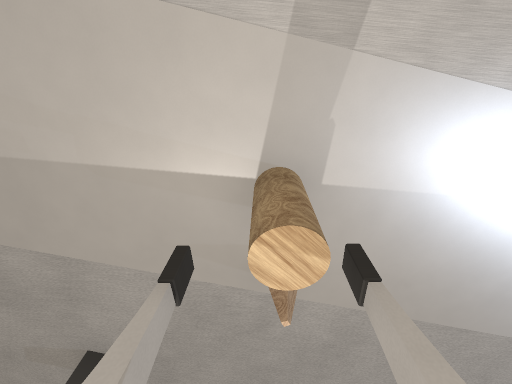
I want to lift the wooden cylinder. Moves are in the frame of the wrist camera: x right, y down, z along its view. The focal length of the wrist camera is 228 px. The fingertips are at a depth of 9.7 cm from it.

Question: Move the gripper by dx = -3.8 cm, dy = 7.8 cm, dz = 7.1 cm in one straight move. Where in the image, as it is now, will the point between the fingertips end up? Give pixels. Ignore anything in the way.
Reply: (211, 335)

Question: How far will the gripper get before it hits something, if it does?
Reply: About 1.3 cm
